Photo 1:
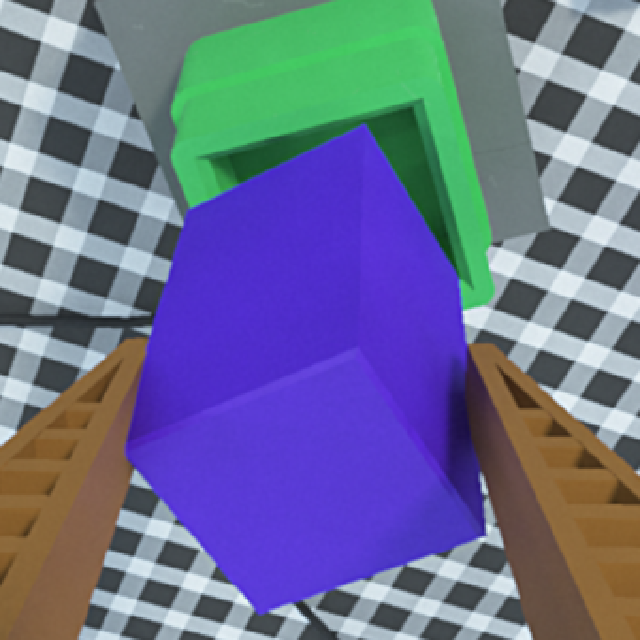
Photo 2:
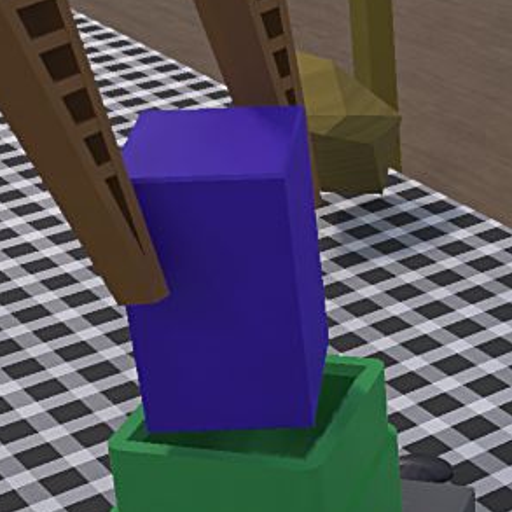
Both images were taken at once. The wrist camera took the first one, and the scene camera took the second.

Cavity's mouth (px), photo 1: (338, 226)
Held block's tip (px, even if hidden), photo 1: (325, 242)
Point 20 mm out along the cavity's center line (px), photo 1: (341, 290)
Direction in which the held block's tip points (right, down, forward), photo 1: [0.07, -0.49, 0.87]
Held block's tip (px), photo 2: (242, 386)
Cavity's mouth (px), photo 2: (251, 401)
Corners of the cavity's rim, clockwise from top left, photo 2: (207, 355), (356, 369), (300, 454), (138, 436)
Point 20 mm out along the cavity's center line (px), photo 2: (242, 322)
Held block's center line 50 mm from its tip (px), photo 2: (214, 182)
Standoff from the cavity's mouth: 5.2 mm
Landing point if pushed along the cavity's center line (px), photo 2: (244, 407)
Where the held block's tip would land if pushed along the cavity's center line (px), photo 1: (324, 227)
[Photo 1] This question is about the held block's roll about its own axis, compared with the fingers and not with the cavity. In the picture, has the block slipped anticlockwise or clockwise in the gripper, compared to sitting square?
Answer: anticlockwise
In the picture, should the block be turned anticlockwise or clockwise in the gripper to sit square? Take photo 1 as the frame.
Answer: clockwise
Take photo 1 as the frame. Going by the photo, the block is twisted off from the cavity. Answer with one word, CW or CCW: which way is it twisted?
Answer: CCW
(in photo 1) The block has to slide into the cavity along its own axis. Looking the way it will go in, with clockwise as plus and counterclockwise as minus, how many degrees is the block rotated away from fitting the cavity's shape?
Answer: -14°
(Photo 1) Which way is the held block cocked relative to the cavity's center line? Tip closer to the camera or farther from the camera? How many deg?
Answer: Closer, 1°
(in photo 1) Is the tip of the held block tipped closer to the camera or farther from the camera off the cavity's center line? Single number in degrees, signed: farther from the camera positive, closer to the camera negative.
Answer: -1
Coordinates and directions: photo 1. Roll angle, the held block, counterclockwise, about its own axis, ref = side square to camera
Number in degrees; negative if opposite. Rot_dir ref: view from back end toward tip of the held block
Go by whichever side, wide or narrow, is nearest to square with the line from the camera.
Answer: 34
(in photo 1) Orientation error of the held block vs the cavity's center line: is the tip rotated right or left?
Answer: Right
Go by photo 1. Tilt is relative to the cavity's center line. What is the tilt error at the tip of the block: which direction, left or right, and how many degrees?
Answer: Right, 3°
